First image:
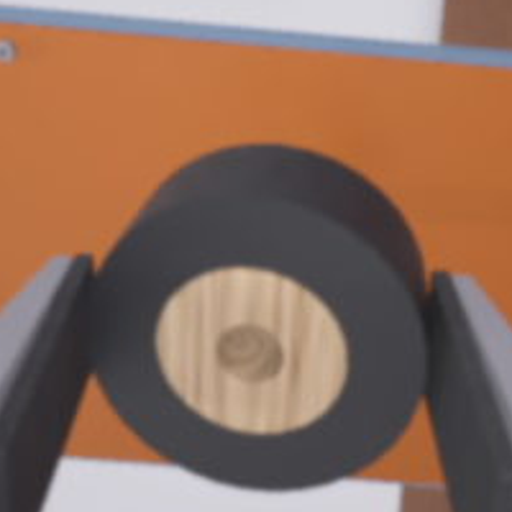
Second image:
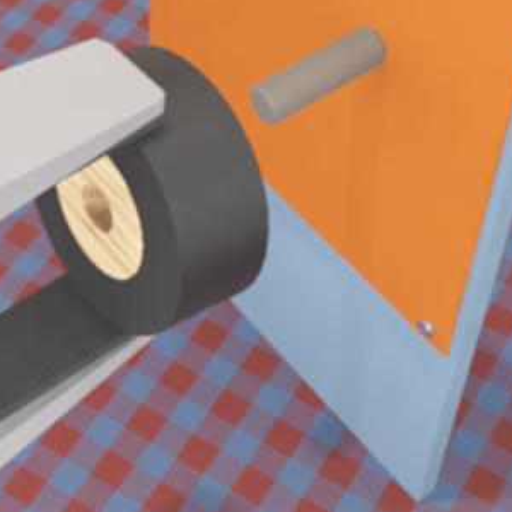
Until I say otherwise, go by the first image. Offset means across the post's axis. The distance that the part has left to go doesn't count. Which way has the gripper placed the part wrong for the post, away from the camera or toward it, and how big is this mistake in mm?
Toward the camera, 15.3 mm.
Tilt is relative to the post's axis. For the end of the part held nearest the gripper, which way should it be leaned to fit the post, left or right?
right
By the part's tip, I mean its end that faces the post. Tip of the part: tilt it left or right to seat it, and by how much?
Left by 9°
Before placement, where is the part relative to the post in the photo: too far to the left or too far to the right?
It's too far to the left.
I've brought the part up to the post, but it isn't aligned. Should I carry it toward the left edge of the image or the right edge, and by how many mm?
The right edge, 11.9 mm
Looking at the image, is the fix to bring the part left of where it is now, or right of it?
The fix is to bring it right.
